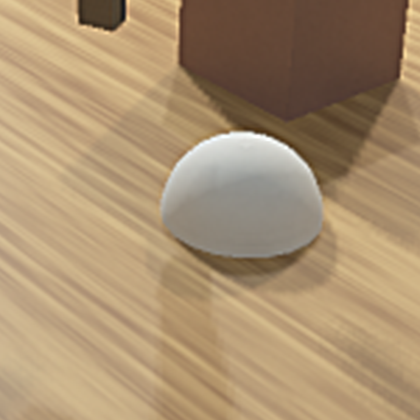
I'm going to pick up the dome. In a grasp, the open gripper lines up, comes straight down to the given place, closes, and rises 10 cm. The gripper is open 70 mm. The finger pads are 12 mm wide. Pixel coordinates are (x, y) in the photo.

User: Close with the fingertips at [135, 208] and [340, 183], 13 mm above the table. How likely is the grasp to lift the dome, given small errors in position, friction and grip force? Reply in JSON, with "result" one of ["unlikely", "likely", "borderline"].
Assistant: {"result": "borderline"}
